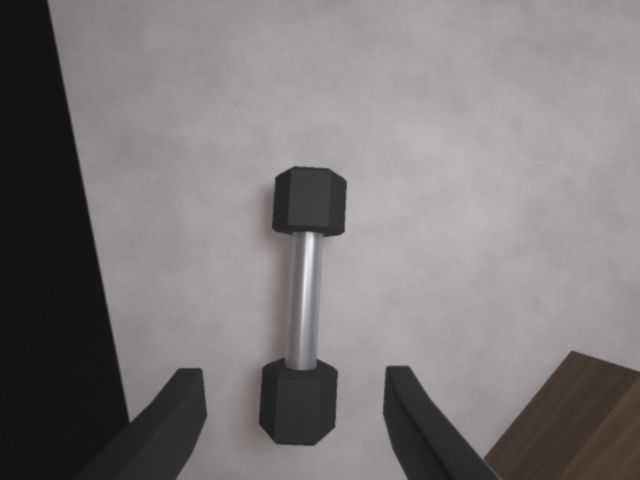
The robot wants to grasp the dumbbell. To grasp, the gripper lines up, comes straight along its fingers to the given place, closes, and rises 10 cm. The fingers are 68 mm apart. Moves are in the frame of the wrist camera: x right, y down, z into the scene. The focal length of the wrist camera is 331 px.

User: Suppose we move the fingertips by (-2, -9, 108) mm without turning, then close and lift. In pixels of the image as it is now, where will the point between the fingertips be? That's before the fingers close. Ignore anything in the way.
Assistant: (303, 309)

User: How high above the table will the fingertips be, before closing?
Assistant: 45 mm

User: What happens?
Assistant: The fingers miss it, and close on air.

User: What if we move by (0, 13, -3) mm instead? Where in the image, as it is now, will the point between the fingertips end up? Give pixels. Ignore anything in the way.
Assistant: (294, 432)

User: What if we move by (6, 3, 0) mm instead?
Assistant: (310, 399)

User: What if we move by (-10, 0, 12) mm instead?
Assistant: (272, 379)

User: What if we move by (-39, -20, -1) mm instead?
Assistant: (192, 341)

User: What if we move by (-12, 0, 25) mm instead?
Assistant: (273, 367)

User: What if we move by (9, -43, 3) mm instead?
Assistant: (318, 277)

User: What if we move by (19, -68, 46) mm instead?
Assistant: (338, 221)

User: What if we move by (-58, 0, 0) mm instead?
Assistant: (142, 392)
